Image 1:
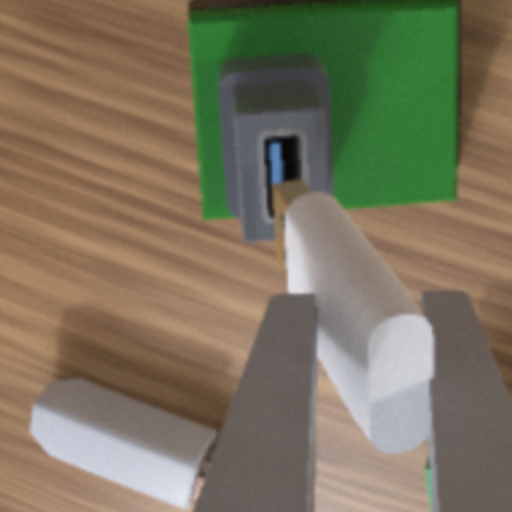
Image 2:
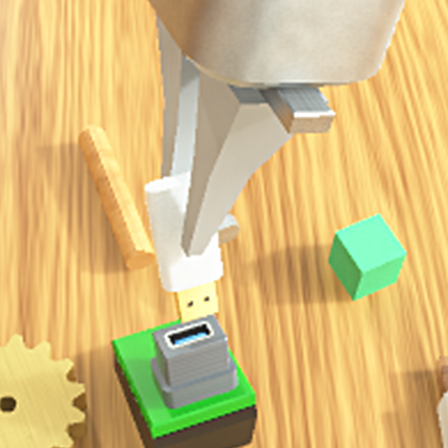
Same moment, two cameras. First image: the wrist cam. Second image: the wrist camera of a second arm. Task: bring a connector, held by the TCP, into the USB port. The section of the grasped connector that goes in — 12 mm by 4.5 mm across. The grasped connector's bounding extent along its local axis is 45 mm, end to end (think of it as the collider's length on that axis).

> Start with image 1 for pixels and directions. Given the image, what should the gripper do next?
Tilt the connector's tail end 10 degrees left, pivoting on its leading end. Shift the connector 3.7 mm towards the camera. Then push it straight in.
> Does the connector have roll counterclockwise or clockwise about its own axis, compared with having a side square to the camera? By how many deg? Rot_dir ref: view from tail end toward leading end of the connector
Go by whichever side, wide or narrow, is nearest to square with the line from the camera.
clockwise, 27 degrees
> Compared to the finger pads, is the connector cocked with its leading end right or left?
left
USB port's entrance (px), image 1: x=283, y=176
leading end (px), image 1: x=289, y=220
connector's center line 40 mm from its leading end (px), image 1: x=385, y=362
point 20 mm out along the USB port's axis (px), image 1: x=295, y=236
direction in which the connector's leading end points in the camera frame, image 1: [-0.34, -0.30, 0.89]
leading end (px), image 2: x=198, y=314
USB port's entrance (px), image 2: x=189, y=334
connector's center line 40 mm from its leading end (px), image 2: x=177, y=197
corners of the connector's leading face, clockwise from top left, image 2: x=177, y=316, x=214, y=304, x=219, y=311, x=182, y=323
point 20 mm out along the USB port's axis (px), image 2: x=183, y=285
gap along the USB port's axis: 7.0 mm
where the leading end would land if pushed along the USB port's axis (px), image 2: x=200, y=330
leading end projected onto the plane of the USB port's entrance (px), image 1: x=286, y=200
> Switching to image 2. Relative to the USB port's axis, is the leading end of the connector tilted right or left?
right
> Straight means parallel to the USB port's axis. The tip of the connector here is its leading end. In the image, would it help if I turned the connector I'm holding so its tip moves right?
No
